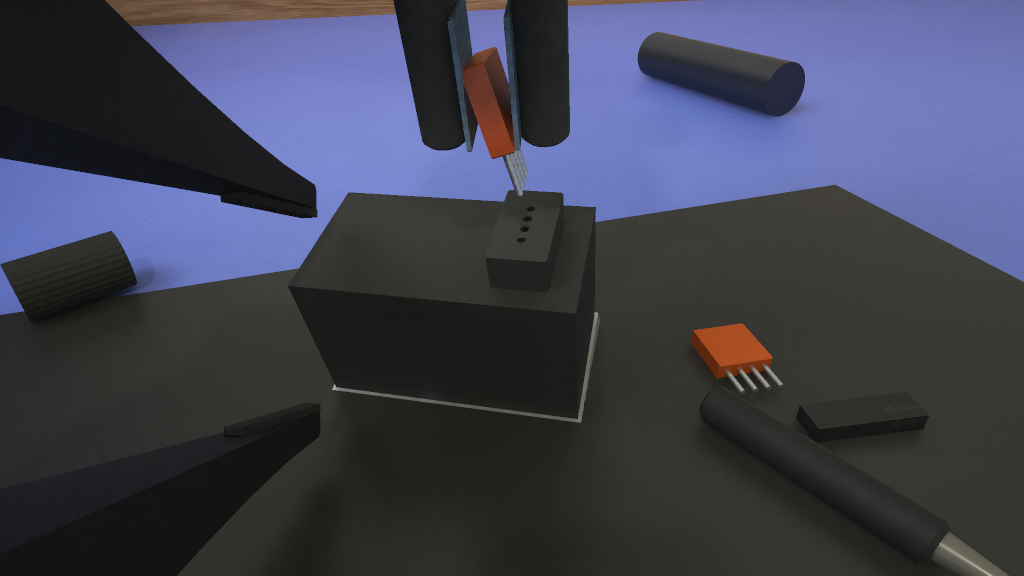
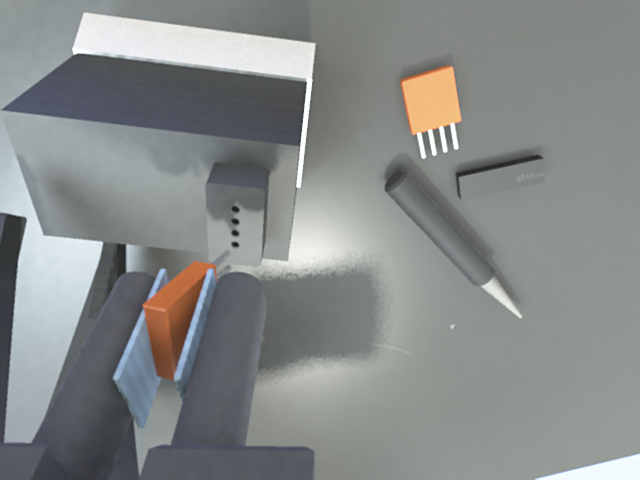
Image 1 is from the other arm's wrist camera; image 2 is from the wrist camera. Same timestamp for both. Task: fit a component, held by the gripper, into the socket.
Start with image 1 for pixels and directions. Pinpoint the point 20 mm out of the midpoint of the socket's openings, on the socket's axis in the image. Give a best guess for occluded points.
(518, 142)
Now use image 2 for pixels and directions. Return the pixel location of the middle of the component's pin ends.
(229, 274)
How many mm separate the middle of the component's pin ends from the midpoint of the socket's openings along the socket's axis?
12 mm
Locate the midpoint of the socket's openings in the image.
(235, 227)
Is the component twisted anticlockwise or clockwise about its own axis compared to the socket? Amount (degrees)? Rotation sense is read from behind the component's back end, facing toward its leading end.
Anticlockwise, 8 degrees
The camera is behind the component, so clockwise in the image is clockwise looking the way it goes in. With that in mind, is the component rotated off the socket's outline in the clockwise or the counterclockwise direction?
It's rotated off in the counterclockwise direction.
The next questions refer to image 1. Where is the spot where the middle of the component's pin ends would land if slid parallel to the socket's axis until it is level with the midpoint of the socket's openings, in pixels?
(527, 232)
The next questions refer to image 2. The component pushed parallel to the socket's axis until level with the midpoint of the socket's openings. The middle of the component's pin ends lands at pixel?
(238, 238)
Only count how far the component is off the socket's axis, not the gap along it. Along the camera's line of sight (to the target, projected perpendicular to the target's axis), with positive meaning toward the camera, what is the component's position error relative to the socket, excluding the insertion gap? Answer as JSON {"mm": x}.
{"mm": -3}
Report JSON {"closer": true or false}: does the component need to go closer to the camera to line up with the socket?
{"closer": true}
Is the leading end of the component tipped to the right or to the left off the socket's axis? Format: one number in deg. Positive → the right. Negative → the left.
19
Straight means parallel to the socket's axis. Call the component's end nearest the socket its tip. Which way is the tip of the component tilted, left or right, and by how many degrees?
Right, 19 degrees
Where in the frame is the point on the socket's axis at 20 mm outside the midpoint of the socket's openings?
(218, 290)
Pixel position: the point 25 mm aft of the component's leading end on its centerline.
(160, 344)
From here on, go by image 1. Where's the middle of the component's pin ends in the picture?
(523, 184)
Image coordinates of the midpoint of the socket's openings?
(526, 223)
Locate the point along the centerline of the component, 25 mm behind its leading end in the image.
(478, 58)
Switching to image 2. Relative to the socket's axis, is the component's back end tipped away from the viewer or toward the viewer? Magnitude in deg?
Toward, 9 degrees
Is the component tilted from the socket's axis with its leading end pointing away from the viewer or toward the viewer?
Away
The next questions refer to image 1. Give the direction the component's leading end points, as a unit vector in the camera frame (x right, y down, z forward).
[0.33, 0.83, 0.45]
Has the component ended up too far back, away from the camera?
No
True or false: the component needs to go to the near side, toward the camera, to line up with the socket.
False
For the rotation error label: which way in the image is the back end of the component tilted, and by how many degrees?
Left, 14°
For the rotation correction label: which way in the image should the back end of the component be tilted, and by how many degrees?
Right, 14°
